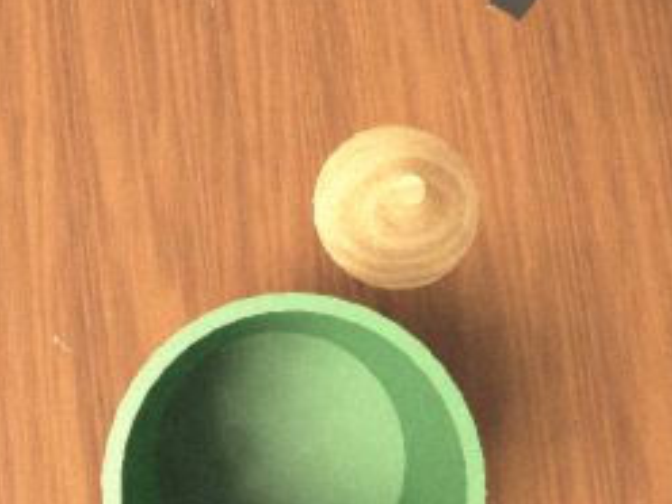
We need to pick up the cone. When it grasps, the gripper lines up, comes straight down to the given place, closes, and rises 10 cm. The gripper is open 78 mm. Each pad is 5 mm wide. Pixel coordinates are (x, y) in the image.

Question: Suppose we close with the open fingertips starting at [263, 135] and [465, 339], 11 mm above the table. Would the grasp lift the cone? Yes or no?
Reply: No
